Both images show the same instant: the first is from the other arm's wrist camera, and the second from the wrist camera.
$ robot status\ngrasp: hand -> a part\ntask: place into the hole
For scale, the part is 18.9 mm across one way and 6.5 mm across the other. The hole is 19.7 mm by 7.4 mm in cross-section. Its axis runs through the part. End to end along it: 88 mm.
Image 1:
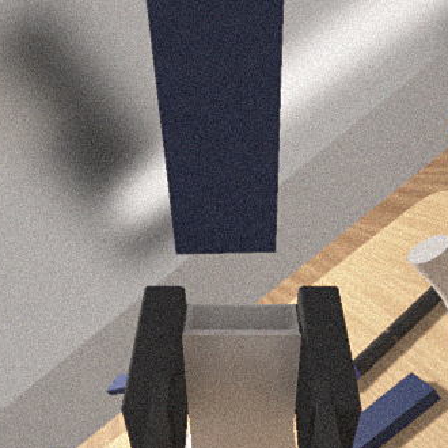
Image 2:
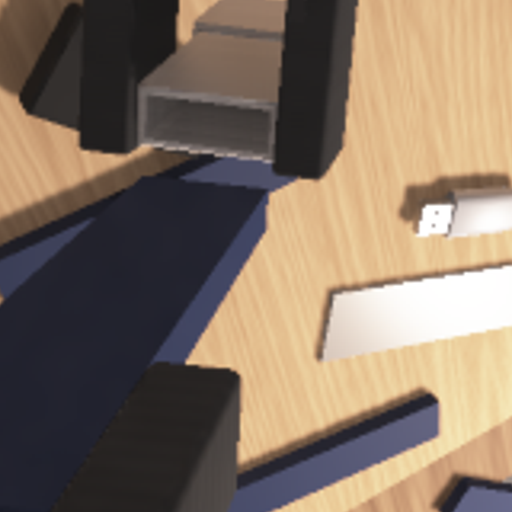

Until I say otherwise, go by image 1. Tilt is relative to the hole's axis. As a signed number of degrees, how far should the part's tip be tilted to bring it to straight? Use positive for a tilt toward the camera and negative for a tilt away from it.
+5°
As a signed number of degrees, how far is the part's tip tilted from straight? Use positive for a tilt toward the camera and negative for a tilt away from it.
-5°
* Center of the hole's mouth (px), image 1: (241, 317)
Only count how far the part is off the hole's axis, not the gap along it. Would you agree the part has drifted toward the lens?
No
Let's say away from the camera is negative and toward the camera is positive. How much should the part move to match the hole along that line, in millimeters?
+8.3 mm
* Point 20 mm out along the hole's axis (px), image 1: (241, 223)
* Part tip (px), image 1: (226, 244)
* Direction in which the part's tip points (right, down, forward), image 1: [0.02, 0.73, 0.68]
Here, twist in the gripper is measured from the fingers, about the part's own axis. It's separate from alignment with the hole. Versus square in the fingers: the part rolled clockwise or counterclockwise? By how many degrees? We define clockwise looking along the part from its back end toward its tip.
0 degrees
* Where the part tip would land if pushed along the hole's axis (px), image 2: (224, 175)
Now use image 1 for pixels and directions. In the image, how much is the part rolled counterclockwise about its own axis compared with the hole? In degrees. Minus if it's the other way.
1
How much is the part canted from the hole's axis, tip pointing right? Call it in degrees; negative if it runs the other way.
1
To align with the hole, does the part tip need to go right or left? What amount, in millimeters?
2.9 mm right
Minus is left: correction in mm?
2.9 mm
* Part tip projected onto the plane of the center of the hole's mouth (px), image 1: (227, 293)
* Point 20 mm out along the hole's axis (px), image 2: (170, 168)
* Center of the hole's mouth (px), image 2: (207, 124)
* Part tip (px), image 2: (205, 202)
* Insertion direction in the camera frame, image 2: [0.03, -0.36, 0.93]
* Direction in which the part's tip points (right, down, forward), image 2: [0.00, -0.28, 0.96]
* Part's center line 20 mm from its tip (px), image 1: (221, 144)
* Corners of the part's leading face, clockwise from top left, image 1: (178, 235), (273, 233), (276, 252), (176, 255)
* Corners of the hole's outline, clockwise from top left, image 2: (145, 94), (270, 110), (268, 154), (144, 138)
